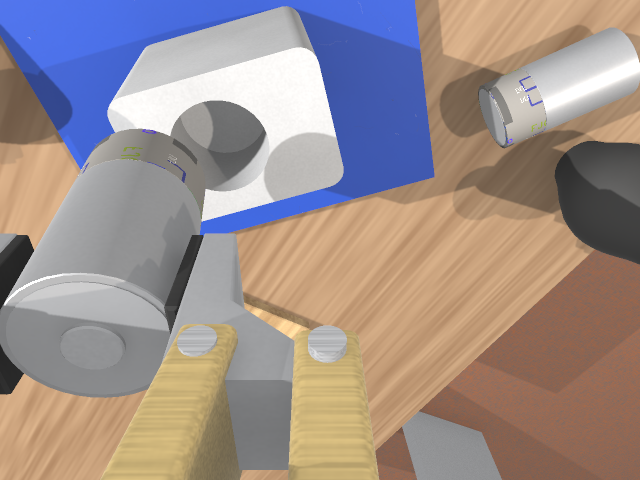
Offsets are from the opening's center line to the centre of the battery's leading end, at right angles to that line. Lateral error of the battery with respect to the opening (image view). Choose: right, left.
Left

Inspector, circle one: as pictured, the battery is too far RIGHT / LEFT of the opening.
Left

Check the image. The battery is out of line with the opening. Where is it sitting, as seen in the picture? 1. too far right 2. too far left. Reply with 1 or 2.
2
